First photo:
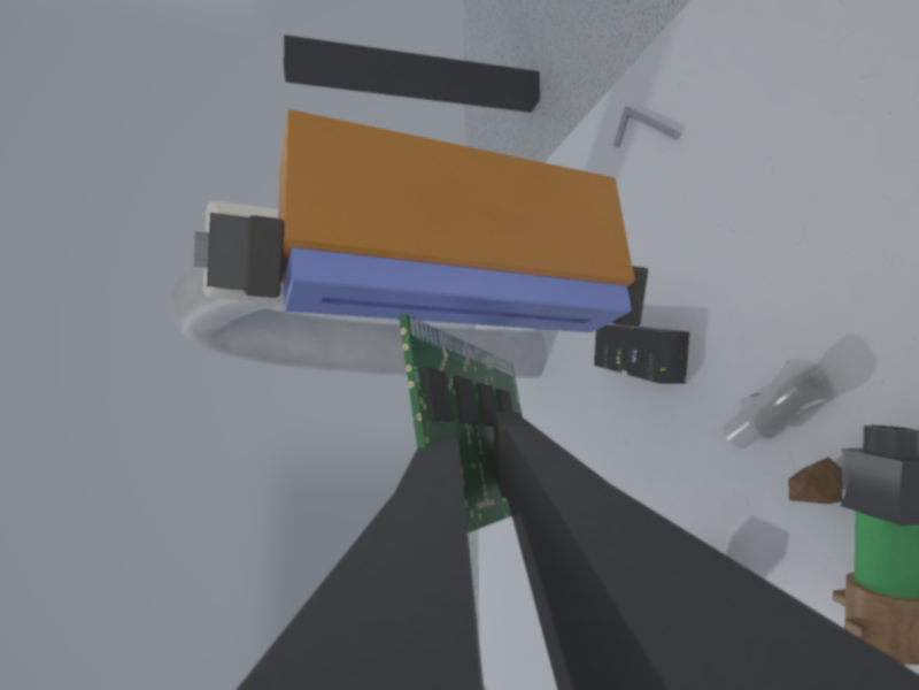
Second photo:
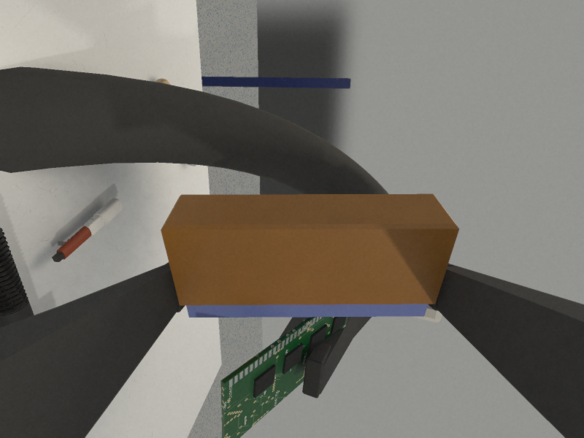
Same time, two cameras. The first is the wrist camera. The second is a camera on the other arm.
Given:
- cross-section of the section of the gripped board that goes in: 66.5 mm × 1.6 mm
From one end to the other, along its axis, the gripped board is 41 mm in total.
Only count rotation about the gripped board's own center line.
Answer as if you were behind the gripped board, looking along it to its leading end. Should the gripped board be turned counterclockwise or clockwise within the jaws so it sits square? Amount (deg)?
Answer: clockwise, 24°
